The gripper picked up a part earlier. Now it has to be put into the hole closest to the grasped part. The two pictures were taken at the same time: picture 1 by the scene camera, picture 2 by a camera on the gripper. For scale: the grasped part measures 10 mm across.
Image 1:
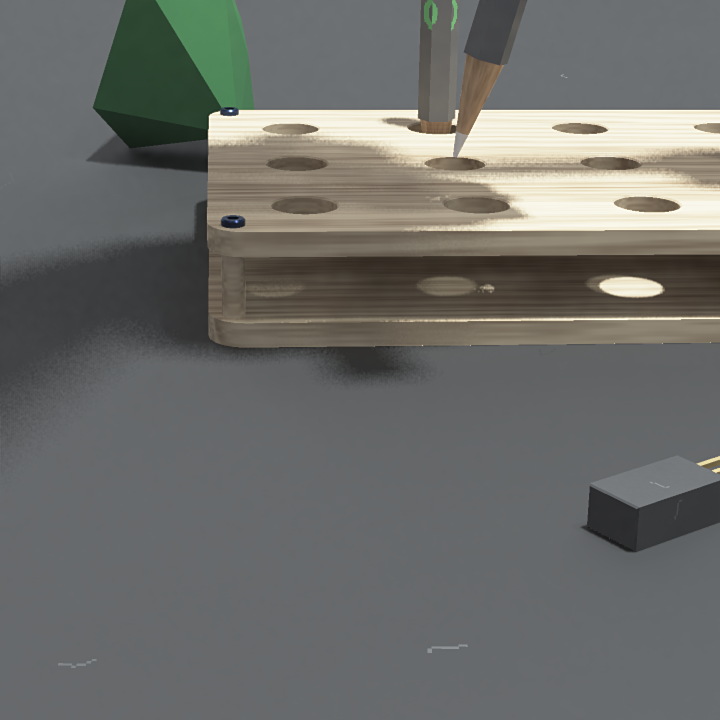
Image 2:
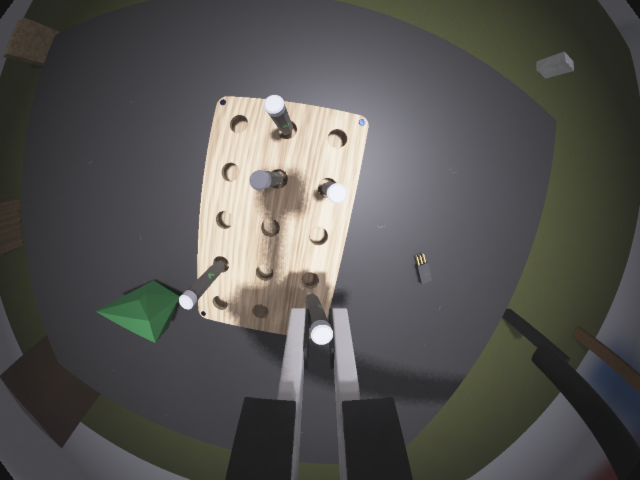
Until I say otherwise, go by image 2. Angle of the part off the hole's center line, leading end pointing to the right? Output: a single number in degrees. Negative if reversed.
-4
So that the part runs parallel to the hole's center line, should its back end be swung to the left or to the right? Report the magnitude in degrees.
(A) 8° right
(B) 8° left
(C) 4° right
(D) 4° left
D
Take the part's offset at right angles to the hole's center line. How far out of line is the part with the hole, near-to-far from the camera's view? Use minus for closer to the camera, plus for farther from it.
+5.4 mm
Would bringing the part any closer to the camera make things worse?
No
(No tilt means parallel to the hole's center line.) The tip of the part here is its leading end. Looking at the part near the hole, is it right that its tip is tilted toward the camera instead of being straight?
No
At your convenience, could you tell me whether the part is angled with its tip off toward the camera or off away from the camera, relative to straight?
Away
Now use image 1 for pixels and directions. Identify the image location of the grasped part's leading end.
(454, 156)
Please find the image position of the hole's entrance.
(477, 204)
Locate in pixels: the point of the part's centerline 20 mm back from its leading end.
(481, 69)
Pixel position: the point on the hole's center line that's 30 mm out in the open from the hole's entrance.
(482, 69)
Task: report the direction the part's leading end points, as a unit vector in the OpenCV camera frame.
[-0.27, 0.90, 0.34]
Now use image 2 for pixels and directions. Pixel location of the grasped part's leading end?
(309, 292)
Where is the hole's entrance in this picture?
(310, 280)
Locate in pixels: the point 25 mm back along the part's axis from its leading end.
(311, 300)
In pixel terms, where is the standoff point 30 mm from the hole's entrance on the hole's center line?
(310, 298)
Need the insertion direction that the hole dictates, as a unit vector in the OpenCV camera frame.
[-0.04, -0.26, 0.97]
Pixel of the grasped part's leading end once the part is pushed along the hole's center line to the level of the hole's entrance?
(309, 286)
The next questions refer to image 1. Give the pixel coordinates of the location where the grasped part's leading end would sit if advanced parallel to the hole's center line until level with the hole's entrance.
(453, 204)
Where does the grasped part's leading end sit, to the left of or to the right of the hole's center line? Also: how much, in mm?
5.3 mm left
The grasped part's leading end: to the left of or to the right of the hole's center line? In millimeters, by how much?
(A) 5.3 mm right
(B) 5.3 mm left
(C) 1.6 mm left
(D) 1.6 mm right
B
